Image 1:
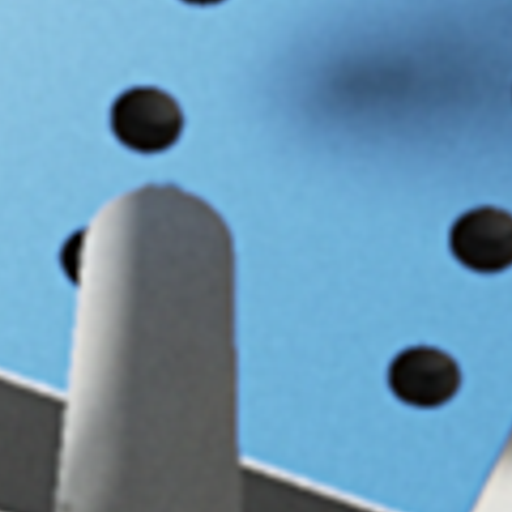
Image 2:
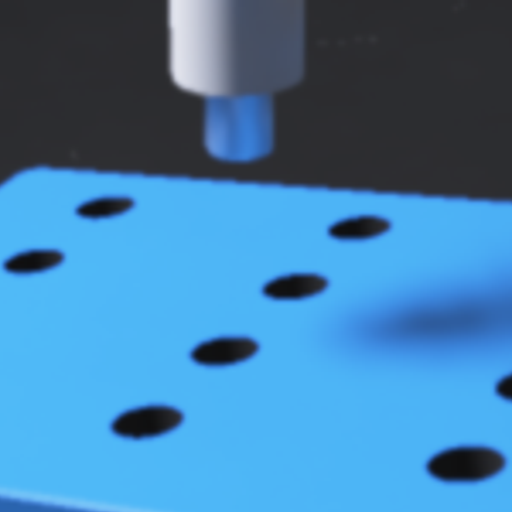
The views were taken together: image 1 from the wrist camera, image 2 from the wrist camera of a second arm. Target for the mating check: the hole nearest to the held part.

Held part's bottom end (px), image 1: (161, 212)
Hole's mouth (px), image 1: (146, 120)
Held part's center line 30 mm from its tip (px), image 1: (152, 431)
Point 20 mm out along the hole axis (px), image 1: (111, 231)
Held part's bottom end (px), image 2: (240, 148)
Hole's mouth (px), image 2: (224, 350)
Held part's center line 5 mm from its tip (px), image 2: (239, 89)
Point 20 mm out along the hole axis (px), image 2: (195, 132)
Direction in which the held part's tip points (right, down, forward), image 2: [0.02, 0.79, 0.61]
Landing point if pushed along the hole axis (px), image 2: (264, 345)
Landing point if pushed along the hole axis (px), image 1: (188, 112)
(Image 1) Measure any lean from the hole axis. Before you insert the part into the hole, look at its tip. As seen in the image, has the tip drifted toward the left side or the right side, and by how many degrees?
The left side, 6 degrees
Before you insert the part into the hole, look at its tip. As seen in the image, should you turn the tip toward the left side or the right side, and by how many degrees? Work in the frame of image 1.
The right side, 6 degrees
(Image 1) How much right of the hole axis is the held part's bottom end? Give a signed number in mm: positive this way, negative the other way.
+3.2
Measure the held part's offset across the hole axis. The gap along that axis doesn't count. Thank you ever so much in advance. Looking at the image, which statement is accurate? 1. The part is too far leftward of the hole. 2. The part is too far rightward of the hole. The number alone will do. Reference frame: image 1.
2
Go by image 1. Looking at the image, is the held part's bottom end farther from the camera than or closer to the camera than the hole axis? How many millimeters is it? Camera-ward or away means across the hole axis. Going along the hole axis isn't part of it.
Closer, 1.7 mm
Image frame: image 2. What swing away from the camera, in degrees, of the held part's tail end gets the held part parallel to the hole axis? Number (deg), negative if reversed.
+2
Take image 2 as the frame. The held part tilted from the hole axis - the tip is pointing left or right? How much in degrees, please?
Left, 6 degrees
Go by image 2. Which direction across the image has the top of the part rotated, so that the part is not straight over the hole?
Right
